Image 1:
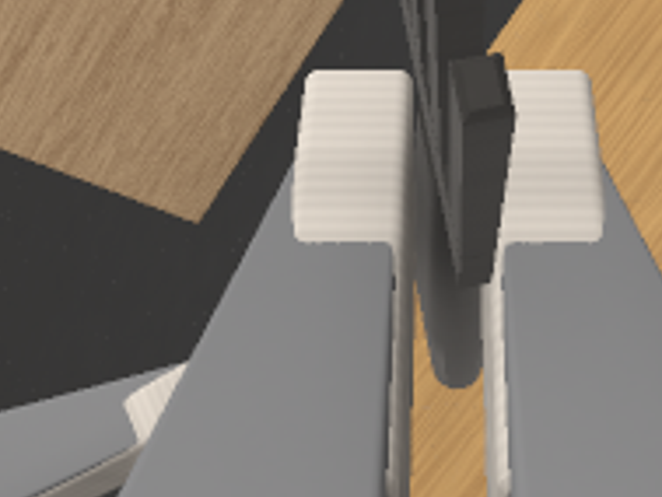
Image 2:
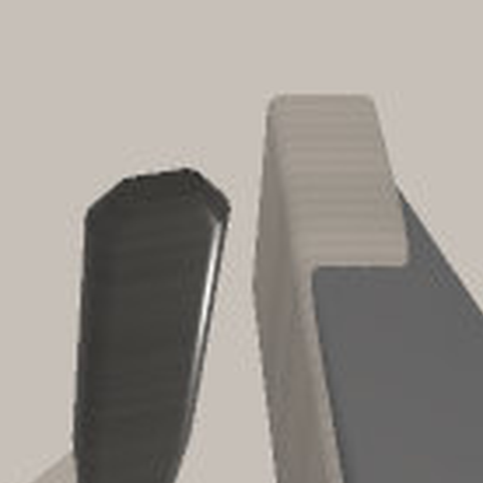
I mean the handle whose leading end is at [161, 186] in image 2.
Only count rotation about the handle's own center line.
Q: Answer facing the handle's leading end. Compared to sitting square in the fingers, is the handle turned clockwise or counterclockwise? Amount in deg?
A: 11° clockwise
